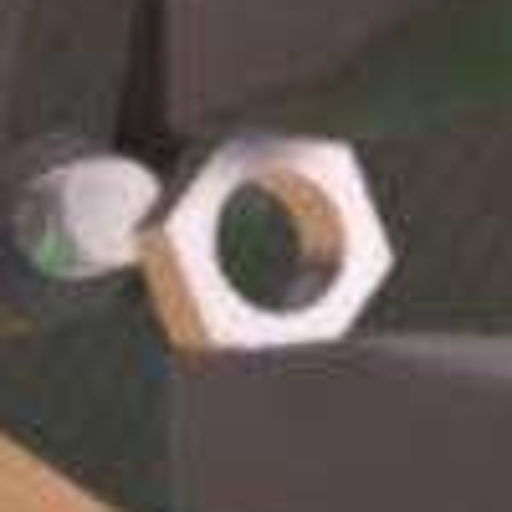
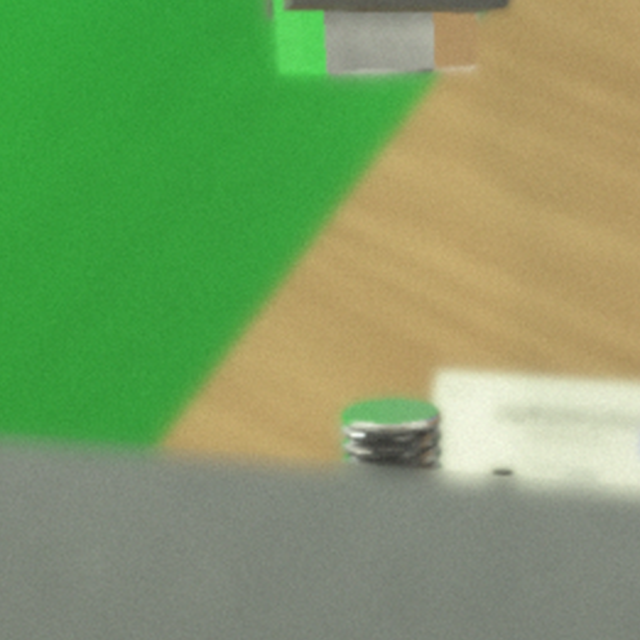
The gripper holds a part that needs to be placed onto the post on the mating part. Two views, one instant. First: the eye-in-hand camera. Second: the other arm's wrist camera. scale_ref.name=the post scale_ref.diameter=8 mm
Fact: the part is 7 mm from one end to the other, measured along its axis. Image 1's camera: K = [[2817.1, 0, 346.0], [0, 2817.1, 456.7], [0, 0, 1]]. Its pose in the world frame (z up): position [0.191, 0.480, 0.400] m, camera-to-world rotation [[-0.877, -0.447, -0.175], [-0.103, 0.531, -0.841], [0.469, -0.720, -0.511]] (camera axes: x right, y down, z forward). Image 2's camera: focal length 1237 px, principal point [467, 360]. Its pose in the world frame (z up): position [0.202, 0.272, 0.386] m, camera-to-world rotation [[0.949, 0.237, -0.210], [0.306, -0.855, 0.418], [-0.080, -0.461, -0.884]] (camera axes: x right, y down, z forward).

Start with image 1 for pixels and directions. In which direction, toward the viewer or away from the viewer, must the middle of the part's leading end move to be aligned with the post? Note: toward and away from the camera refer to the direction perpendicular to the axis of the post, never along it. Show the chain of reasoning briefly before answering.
Image 1: leading end at [237, 250], post at [115, 211]
Image 2: leading end at [378, 73], post at [391, 410]
Let g be the gap along the axis, d the offset away from image 1's camera, and s the offset downward in image 1
s ≈ 4.3 mm
In image 1 it looks 6.8 mm out along the axis: 0.33 g + 0.94 d - 0.03 s = 6.8
In image 2 it looks 24.8 mm out along the axis: 0.96 g - 0.1 d + 0.25 s = 24.8
Solving: g = 24.6 mm, d = -1.3 mm
Answer: away
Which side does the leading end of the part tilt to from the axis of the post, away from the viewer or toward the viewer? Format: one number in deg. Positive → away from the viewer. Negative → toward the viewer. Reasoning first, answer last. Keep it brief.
Leading end at [237, 250]
10 mm back along its center line: [301, 238]
If it were straight, that would be at [298, 238]
The difference has a component of 3.4 px away from the viewer
At about 15.56 px/mm, that's 3.4 / 15.56 = 0.2 mm
Its back end leans asin(0.2 / 10) = 1° that way, so its leading end points toward the viewer
Answer: -1
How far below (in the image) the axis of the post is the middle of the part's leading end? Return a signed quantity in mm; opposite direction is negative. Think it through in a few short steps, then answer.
Leading end at [237, 250], post at [115, 211]
Gap along the axis ≈ 24.5 mm
Pushed straight on, it lands at [113, 274]
Its miss has a component of 61.4 px toward the bottom of the picture
Scale that way ≈ 14.23 px/mm
Offset = 61.4 / 14.23 = 4.3 mm
Answer: 4.3
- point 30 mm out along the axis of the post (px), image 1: [272, 170]
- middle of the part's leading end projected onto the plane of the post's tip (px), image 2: [384, 394]
